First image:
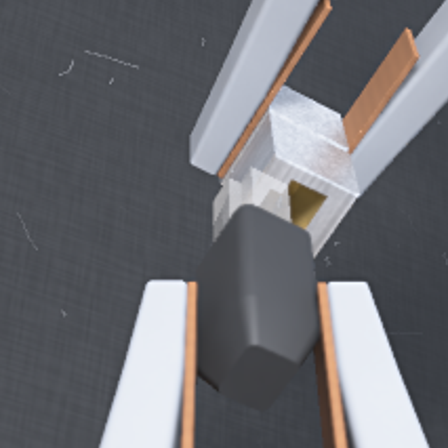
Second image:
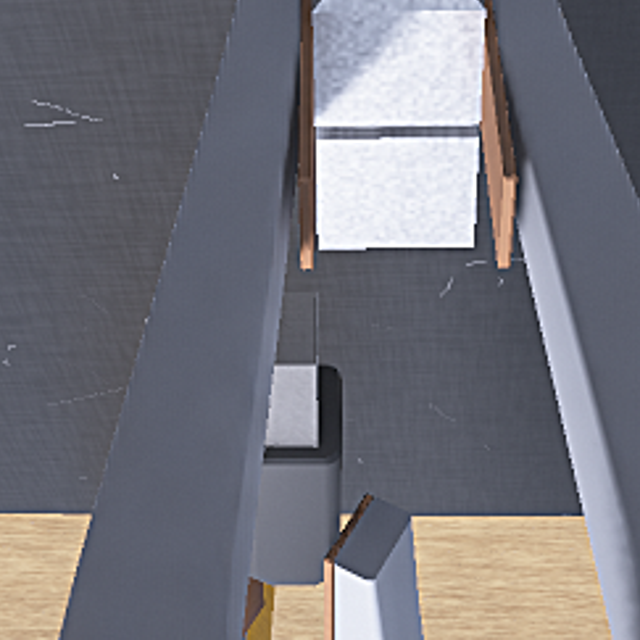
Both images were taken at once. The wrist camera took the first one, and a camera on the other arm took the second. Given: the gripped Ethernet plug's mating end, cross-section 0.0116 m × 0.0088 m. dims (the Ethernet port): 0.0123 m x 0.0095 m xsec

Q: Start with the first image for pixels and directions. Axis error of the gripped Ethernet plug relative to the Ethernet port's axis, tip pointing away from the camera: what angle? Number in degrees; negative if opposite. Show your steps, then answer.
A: Tip at (251, 203)
30 mm back along its center line: (255, 312)
If it were straight, that would be at (261, 309)
The difference has a component of 2.2 px away from the camera
At about 5.9 px/mm, that's 2.2 / 5.9 = 0.4 mm
Its tail end leans asin(0.4 / 30) = 1° that way, so its tip points toward the camera
So: -1
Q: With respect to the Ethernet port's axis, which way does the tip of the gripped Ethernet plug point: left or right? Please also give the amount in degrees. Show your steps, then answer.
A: Tip at (251, 203)
30 mm back along its center line: (255, 312)
If it were straight, that would be at (261, 309)
The difference has a component of 6.4 px left
At about 7.16 px/mm, that's 6.4 / 7.16 = 0.9 mm
Its tail end leans asin(0.9 / 30) = 2° that way, so its tip points right
So: 2° right
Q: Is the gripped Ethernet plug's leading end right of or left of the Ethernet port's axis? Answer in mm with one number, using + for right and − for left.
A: -6.4
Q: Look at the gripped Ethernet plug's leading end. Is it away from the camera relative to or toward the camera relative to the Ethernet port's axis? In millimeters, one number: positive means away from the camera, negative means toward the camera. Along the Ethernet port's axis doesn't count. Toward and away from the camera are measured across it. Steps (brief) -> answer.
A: The first image: tip at (251, 203), Ethernet port at (291, 215)
The second image: tip at (289, 326), Ethernet port at (393, 196)
Let g be the gap along the axis, d the offset away from the first image's camera, and s the offset to the right in the first image
s ≈ -6.4 mm
In the first image it looks -2.9 mm out along the axis: 0.5 g + 0.86 d + 0.02 s = -2.9
In the second image it looks 15.5 mm out along the axis: 0.75 g - 0.55 d + 0.38 s = 15.5
Solving: g = 15.1 mm, d = -12.0 mm
So: -12.0
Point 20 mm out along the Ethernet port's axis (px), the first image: (300, 277)
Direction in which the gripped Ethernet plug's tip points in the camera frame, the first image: [0.02, -0.60, 0.80]
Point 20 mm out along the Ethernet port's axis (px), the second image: (391, 319)
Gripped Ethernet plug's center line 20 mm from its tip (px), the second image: (291, 435)
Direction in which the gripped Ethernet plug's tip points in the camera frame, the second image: [-0.01, -0.80, -0.59]
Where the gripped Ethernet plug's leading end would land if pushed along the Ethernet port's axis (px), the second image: (285, 231)
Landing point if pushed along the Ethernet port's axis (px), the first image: (246, 159)
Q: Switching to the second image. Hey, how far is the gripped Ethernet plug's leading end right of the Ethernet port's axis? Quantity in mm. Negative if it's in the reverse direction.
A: -12.3
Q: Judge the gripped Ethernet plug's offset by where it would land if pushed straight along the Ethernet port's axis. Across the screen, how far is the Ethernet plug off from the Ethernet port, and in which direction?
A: 12.3 mm to the left
